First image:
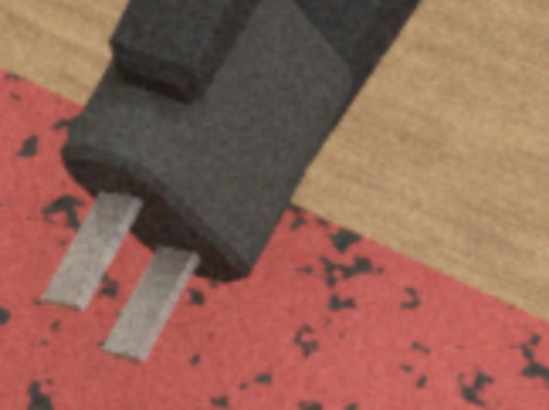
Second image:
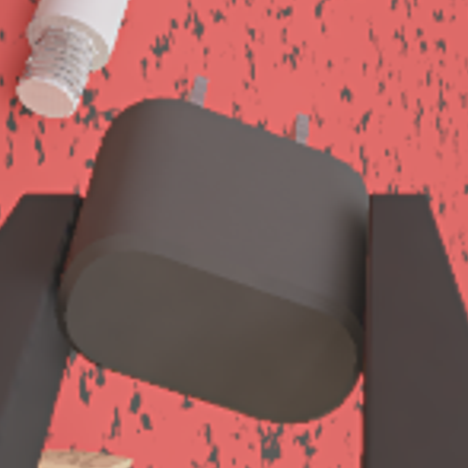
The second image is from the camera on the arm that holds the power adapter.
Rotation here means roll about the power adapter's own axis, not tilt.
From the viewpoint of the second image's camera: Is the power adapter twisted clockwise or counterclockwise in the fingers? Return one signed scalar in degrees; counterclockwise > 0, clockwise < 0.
-23
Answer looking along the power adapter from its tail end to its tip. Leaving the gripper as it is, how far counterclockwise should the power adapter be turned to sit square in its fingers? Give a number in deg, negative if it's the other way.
23
